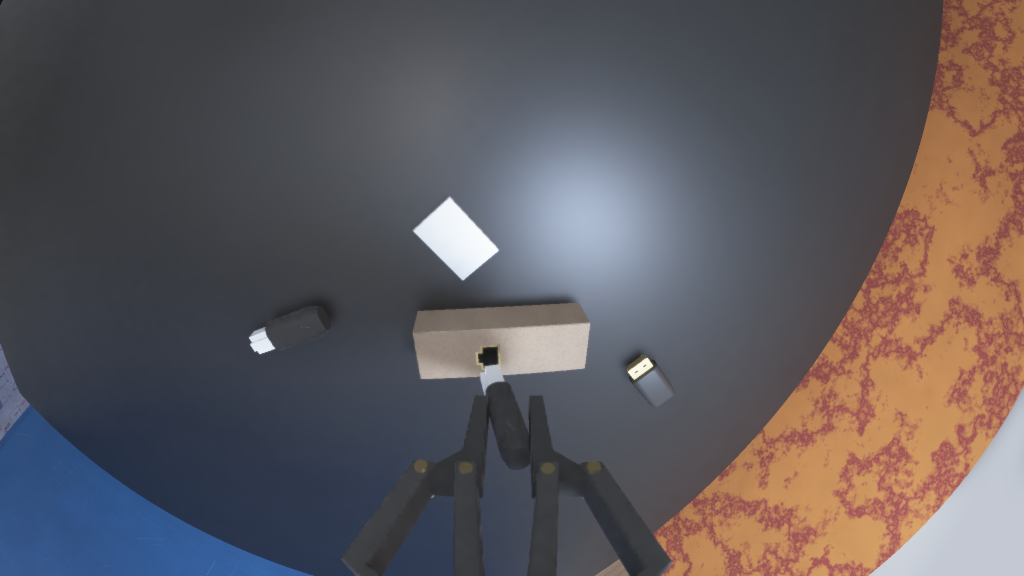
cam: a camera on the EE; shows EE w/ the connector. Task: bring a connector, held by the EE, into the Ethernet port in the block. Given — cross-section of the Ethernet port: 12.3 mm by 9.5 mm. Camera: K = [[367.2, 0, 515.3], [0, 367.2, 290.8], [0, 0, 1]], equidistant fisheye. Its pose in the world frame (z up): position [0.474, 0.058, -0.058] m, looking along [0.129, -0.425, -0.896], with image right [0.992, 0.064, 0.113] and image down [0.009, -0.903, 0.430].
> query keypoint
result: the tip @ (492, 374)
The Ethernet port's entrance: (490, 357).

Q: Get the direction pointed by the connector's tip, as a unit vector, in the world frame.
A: [-0.13, -0.01, -0.99]
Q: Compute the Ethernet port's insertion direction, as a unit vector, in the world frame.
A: [0.00, 0.00, -1.00]
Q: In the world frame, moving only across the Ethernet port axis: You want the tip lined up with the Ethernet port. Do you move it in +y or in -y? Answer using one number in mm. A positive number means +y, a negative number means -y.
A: +5.2
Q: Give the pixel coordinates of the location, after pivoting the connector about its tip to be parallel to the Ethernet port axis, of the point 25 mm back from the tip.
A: (495, 412)
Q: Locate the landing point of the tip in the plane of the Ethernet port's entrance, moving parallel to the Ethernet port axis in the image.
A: (491, 366)
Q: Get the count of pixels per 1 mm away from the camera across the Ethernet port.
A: 1.7
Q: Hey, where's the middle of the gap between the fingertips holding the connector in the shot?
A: (508, 404)
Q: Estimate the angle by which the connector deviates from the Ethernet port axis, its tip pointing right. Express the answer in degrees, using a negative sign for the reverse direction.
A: -7
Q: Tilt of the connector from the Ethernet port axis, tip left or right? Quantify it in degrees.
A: Left, 7 degrees
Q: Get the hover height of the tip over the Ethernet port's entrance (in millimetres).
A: 6.7 mm
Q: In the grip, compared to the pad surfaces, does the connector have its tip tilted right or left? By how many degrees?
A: Left, 14 degrees
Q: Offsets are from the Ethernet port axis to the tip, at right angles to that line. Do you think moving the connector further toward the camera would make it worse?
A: No
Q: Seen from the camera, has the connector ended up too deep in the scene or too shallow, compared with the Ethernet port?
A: Too deep
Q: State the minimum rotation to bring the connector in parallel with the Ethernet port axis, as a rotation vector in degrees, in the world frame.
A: [1, -7, 0]
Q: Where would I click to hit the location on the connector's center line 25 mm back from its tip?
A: (503, 411)
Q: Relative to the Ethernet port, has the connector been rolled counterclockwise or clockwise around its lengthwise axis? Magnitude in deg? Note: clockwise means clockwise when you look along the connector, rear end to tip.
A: 0 degrees
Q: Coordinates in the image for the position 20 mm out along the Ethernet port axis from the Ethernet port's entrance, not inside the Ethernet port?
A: (493, 384)
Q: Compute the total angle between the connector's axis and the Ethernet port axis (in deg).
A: 7 degrees
